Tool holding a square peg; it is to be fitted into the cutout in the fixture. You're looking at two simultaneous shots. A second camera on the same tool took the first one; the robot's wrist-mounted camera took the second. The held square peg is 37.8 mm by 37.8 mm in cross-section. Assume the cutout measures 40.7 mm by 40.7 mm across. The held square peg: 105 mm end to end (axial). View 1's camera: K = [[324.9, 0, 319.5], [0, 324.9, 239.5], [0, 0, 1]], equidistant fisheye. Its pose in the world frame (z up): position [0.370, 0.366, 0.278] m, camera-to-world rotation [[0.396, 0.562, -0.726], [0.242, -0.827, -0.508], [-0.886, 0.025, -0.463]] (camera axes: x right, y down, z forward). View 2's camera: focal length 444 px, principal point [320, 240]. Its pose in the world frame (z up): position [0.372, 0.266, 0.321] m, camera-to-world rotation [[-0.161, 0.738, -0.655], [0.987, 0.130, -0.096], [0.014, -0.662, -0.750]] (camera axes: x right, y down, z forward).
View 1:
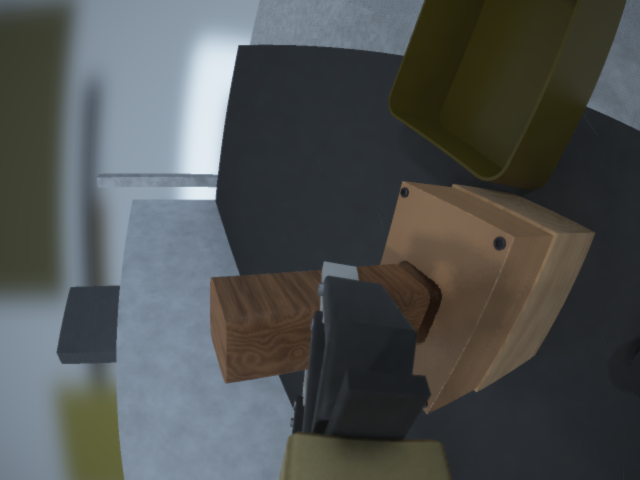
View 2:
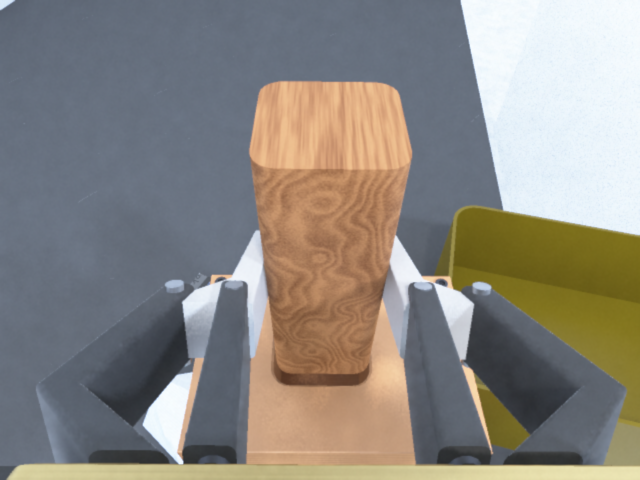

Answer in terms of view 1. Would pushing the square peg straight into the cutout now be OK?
Yes. It's lined up and straight, so slide it straight in.
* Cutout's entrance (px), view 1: [410, 302]
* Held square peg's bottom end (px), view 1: [401, 303]
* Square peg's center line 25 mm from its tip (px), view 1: [366, 309]
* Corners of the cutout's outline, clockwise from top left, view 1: [399, 256], [444, 291], [420, 348], [382, 310]
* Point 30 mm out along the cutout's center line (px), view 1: [369, 309]
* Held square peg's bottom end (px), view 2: [322, 331]
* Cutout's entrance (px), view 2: [321, 340]
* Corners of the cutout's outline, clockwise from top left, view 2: [278, 300], [364, 301], [371, 384], [271, 384]
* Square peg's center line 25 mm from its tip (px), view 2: [323, 298]
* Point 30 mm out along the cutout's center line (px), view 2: [322, 301]
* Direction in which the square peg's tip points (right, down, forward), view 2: [-0.01, 0.66, 0.75]
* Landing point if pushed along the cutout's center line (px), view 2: [322, 339]
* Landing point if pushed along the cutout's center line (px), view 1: [410, 301]
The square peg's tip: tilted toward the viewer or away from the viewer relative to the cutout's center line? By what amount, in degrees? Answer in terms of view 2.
0 deg
